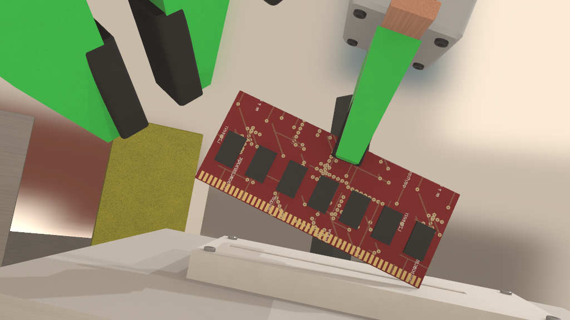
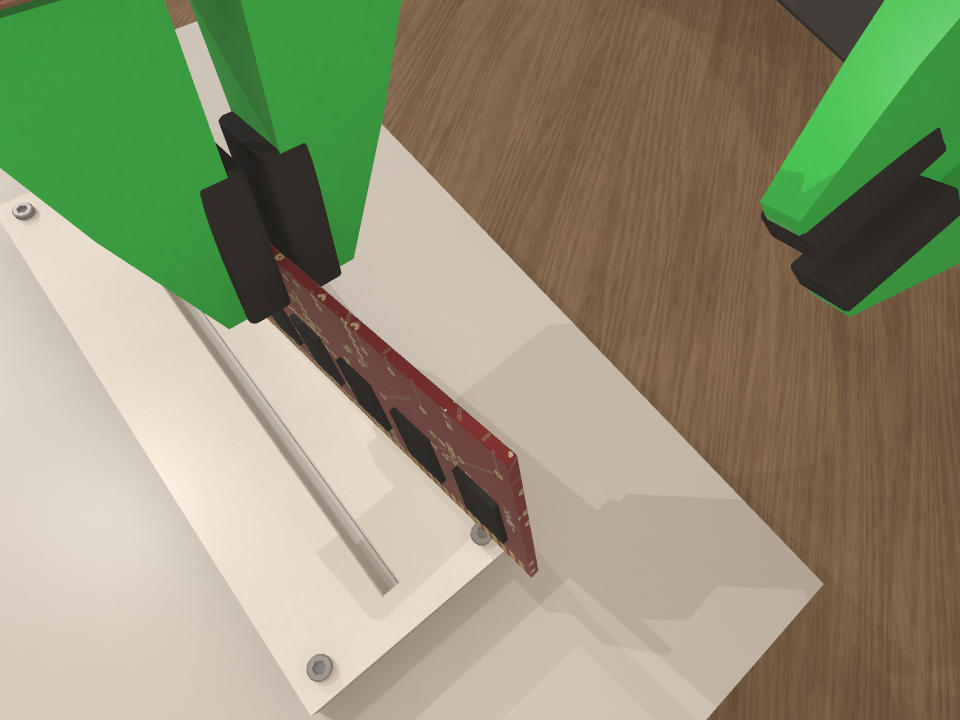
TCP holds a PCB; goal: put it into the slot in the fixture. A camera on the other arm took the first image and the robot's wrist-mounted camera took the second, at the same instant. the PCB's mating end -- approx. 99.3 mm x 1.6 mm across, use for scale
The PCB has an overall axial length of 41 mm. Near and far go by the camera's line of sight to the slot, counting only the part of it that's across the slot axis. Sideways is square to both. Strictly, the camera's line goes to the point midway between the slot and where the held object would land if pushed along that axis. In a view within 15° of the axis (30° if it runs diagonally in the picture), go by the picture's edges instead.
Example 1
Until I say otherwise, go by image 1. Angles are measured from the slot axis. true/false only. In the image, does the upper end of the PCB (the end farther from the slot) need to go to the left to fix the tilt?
true
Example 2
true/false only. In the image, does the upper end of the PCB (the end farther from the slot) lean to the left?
false
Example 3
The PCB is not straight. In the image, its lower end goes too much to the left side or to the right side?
left
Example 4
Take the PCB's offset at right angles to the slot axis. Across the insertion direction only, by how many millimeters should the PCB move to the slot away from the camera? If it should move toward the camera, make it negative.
+15.0 mm
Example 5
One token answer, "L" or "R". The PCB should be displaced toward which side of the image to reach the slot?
R
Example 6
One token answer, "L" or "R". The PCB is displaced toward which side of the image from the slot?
L
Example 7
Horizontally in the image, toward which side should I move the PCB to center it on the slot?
The right.
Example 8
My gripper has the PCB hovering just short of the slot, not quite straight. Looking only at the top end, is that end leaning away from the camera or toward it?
Away from the camera.
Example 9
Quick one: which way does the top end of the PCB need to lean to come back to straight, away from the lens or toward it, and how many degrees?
Toward the lens, 5°
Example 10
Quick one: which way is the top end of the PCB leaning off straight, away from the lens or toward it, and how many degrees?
Away from the lens, 5°
